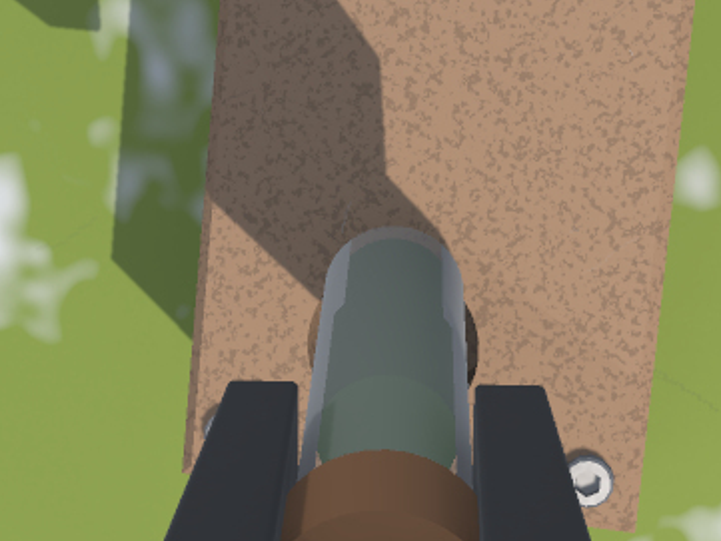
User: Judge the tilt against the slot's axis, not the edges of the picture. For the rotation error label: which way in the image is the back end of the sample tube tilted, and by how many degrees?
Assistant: Right, 8°
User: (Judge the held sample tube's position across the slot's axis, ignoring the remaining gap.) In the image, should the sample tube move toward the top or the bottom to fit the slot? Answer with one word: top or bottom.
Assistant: bottom
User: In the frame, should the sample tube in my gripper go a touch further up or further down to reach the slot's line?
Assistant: down
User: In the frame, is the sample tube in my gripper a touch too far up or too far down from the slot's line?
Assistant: up
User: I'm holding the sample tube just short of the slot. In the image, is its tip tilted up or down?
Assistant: Up
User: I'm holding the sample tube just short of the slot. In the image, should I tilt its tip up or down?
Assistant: Down
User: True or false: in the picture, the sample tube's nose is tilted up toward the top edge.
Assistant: True
